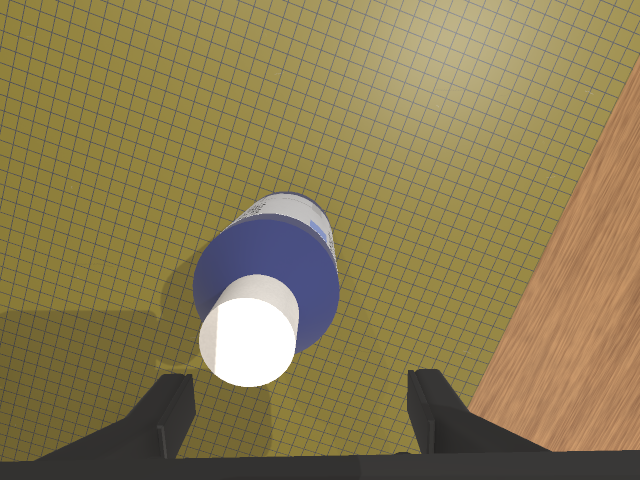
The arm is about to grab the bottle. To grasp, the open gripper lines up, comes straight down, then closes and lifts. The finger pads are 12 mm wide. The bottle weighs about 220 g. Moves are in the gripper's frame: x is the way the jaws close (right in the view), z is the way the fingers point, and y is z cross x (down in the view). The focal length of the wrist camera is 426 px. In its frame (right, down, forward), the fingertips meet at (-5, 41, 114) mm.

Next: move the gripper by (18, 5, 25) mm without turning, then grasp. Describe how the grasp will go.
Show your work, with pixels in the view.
Open fingertips: (273, 362) and (447, 359)
Their height above the table: 136 mm
Way in: a finger hits the bottle at (266, 368).
Answer: A finger hits the bottle on the way in.

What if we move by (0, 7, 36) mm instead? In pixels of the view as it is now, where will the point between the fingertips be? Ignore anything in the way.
(305, 351)

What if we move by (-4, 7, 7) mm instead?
(288, 398)
